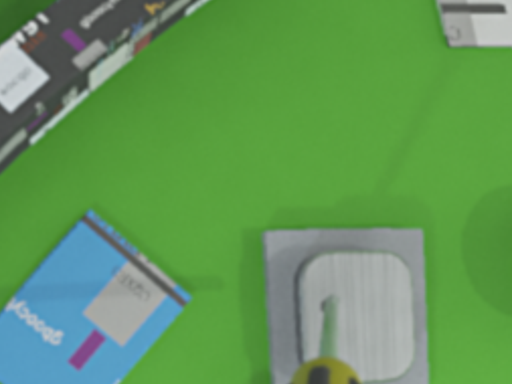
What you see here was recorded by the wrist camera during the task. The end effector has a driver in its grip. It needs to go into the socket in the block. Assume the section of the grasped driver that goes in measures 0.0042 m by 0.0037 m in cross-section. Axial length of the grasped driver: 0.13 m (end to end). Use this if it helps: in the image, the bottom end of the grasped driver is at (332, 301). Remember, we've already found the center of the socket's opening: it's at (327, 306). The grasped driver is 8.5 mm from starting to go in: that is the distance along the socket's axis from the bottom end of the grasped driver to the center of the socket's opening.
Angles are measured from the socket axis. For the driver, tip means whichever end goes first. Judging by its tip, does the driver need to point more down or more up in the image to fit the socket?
down
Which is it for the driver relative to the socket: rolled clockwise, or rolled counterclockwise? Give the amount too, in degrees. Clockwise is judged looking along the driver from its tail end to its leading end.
Unclear from this view: probably between 28.0° clockwise and 5.0° counterclockwise. I'd look again from closer, or from another side.
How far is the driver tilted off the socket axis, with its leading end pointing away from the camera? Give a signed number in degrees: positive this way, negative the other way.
+19.5
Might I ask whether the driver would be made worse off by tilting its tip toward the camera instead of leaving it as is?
No
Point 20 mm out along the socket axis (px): (350, 305)
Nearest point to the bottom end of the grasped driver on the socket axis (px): (336, 306)
